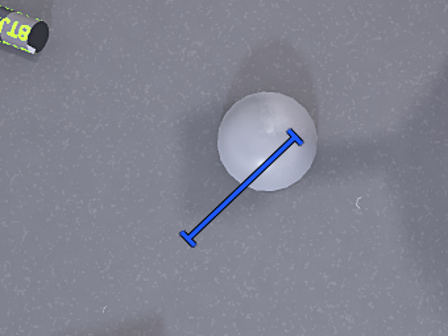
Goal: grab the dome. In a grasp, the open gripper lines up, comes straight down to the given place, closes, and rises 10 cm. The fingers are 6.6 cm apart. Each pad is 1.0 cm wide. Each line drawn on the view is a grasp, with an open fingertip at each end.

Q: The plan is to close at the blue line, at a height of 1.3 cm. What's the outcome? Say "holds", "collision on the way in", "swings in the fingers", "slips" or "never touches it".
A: collision on the way in
